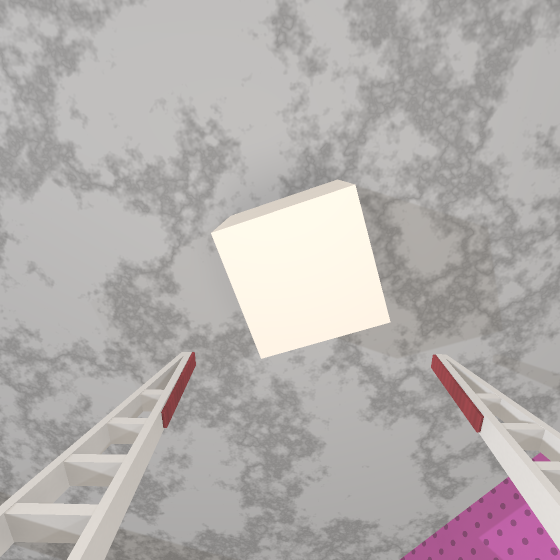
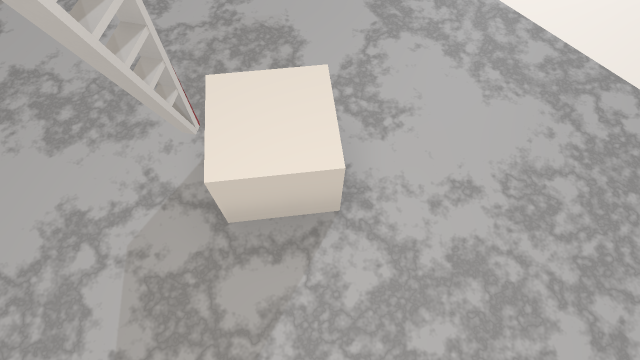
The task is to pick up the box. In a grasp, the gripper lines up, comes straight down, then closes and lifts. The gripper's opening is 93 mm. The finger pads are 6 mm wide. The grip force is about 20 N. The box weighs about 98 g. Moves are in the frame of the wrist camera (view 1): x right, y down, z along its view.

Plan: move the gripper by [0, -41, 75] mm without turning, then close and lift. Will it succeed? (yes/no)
yes

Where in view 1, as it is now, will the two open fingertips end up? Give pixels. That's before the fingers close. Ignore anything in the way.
[225, 264] and [377, 265]
